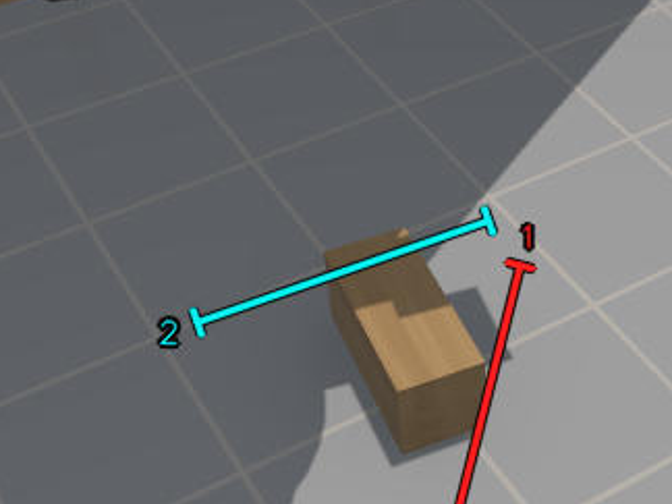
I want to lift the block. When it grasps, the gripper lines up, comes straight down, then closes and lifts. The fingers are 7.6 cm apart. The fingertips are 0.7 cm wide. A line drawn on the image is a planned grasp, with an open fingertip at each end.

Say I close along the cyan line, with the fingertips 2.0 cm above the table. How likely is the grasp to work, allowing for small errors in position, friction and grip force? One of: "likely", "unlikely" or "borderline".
likely
